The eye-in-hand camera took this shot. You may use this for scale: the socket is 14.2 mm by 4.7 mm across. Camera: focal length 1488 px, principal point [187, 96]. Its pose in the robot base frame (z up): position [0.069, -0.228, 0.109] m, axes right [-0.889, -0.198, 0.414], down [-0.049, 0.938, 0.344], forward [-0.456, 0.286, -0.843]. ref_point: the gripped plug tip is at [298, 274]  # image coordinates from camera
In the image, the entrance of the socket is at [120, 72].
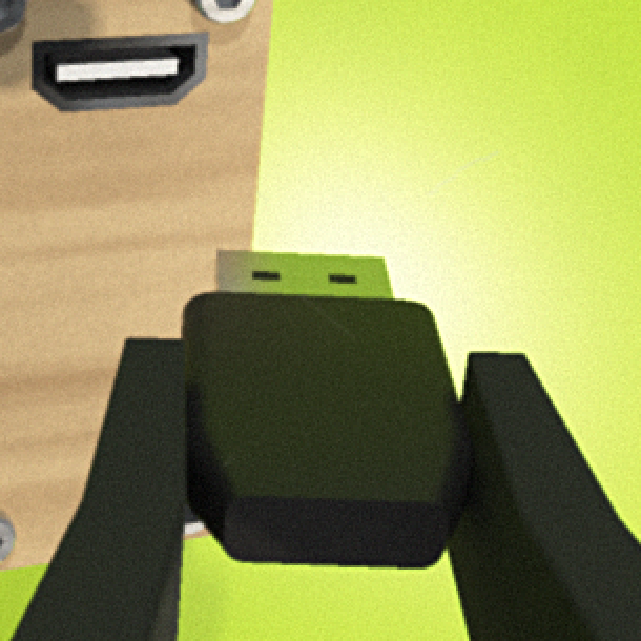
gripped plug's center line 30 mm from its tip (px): [332, 508]
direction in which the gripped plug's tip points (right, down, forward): [-0.01, -0.40, 0.92]
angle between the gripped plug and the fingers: 0°

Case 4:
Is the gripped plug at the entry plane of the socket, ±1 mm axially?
no
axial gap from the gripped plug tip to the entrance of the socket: 18.8 mm
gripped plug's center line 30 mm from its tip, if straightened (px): [474, 482]
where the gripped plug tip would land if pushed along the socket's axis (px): [221, 184]

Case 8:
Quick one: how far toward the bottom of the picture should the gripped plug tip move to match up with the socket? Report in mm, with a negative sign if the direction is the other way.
-12.5

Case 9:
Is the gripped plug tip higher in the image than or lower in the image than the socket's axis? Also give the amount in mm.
lower, 12.5 mm

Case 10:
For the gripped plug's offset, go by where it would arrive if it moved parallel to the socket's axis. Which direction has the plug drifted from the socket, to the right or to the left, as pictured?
It has drifted to the right.

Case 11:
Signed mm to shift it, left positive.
9.7 mm

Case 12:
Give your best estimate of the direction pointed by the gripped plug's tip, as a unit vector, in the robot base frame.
[-0.39, -0.11, -0.91]

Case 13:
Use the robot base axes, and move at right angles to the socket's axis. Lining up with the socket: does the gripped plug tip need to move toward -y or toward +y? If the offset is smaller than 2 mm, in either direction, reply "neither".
-y

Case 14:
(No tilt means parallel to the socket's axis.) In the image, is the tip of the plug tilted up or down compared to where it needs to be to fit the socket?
up

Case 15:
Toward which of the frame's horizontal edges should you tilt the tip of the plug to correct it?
Toward the bottom edge

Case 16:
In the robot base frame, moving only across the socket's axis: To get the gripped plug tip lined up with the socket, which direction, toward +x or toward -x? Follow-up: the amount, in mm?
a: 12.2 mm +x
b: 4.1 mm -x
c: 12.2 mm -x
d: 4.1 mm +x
a

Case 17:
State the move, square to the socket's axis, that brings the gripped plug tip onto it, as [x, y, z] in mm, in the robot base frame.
[12.2, -10.1, -1.0]

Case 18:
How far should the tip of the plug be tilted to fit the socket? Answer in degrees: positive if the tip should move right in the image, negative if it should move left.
-18°

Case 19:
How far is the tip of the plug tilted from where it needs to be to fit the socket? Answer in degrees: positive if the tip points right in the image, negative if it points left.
+18°

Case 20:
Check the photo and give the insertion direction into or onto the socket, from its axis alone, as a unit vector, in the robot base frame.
[-0.10, -0.02, -1.00]
